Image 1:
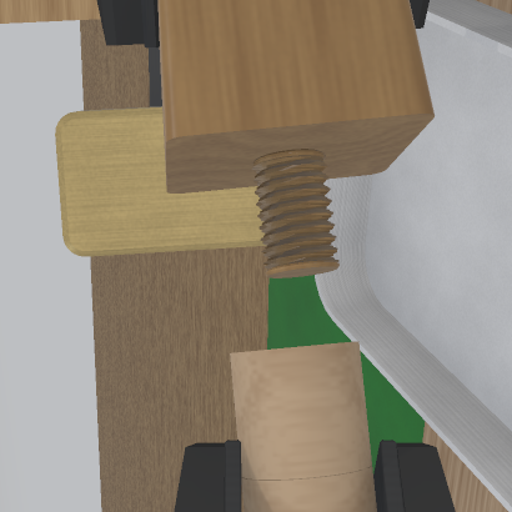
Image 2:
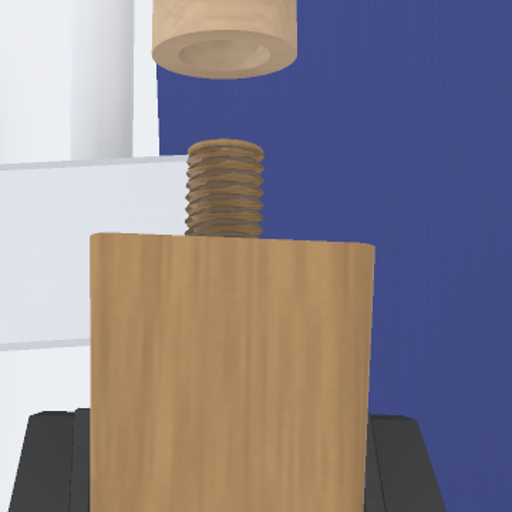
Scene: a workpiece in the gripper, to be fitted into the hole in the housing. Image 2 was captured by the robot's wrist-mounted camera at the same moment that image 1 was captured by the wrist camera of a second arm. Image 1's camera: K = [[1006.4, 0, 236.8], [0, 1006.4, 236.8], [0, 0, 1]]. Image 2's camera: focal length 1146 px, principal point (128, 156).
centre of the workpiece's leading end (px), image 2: (225, 149)
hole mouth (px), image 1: (294, 347)

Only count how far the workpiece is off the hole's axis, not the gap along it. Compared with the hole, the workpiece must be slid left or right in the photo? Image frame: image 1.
Left
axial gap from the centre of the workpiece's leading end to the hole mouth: 8 mm
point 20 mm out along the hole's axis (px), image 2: (223, 258)
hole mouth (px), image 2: (224, 55)

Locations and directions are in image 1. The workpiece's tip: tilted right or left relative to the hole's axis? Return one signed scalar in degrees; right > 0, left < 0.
1

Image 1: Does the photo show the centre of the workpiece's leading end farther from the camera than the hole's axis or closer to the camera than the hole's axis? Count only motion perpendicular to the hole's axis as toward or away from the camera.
closer

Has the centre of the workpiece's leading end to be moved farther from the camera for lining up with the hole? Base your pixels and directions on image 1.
yes
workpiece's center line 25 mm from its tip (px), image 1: (273, 41)
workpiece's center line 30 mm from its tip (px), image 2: (219, 452)
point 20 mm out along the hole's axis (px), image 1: (276, 167)
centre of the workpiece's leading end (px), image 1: (302, 272)
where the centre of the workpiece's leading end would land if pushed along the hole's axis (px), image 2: (225, 80)
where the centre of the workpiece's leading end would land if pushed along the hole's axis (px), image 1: (310, 345)

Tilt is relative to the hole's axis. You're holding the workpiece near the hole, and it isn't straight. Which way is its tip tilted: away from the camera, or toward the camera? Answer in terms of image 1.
toward

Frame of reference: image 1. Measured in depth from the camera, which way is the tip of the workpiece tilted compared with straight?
Toward the camera

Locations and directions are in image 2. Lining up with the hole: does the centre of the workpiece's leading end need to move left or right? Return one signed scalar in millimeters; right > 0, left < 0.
0

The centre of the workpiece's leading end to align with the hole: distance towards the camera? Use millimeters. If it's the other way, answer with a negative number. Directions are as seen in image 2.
7

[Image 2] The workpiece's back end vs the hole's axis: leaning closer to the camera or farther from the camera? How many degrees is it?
closer, 2 degrees

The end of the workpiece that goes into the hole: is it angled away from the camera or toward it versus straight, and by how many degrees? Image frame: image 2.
Away from the camera, 2°
